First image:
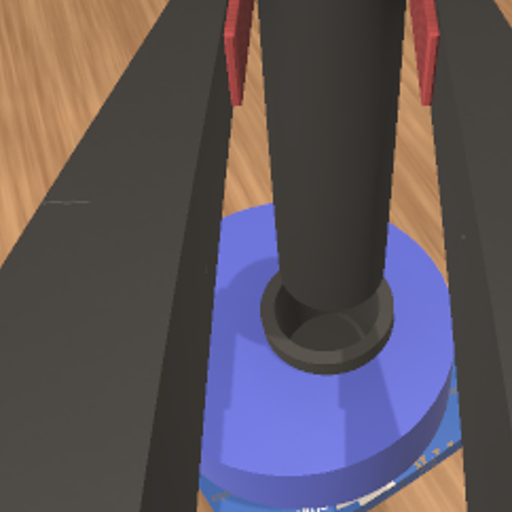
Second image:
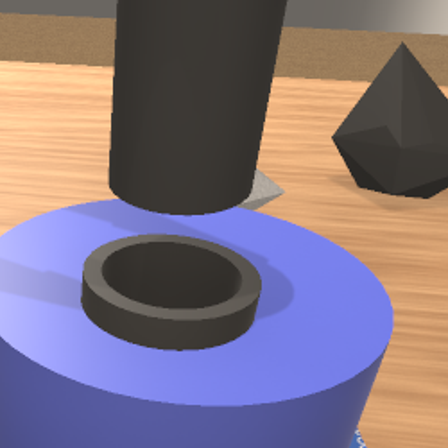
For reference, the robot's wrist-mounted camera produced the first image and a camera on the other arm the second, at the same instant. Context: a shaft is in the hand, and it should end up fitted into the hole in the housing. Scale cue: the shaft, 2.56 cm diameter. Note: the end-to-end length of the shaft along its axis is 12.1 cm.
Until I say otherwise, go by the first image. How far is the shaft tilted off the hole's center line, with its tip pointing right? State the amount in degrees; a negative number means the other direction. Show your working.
Tip at (331, 266)
50 mm back along its center line: (331, 132)
If it were straight, that would be at (315, 132)
The difference has a component of 16.2 px right
At about 5.02 px/mm, that's 16.2 / 5.02 = 3.2 mm
Its upper end leans asin(3.2 / 50) = 4° that way, so its tip points left
Answer: -4

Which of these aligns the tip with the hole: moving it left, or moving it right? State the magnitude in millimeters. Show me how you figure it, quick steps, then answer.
Tip at (331, 266), hole at (326, 305)
Gap along the axis ≈ 19.5 mm
Pushed straight in, it lands at (336, 305)
Its miss has a component of 10.0 px right
Scale that way ≈ 3.82 px/mm
Offset = 10.0 / 3.82 = 2.6 mm
Answer: 2.6 mm left
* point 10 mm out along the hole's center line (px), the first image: (323, 286)
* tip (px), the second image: (179, 181)
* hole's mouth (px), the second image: (171, 273)
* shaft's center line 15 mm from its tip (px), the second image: (189, 95)
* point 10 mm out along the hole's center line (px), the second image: (178, 225)
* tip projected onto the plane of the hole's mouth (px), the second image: (165, 278)
